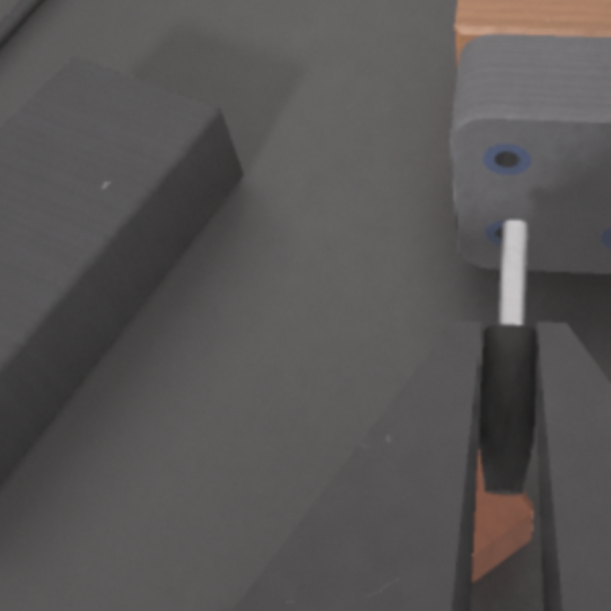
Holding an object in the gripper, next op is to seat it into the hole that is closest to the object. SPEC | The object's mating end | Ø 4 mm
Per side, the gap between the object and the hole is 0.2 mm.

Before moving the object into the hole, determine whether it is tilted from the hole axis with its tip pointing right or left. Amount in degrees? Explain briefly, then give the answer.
Tip at (515, 221)
30 mm back along its center line: (507, 412)
If it were straight, that would be at (506, 397)
The difference has a component of 1.7 px right
At about 7.06 px/mm, that's 1.7 / 7.06 = 0.2 mm
Its tail end leans asin(0.2 / 30) = 0° that way
Answer: 0°
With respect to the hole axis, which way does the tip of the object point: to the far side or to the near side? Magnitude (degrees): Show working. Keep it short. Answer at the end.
Tip at (515, 221)
30 mm back along its center line: (507, 412)
If it were straight, that would be at (506, 397)
The difference has a component of 19.7 px to the far side
At about 3.03 px/mm, that's 19.7 / 3.03 = 6.5 mm
Its tail end leans asin(6.5 / 30) = 13° that way, so its tip points to the near side
Answer: 13° to the near side
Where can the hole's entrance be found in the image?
(507, 159)
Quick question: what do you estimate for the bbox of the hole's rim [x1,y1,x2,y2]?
[494, 151, 519, 167]
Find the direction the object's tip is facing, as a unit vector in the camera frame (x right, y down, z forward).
[0.05, -0.90, 0.44]
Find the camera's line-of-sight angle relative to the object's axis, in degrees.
67
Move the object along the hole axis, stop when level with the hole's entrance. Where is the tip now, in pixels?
(519, 159)
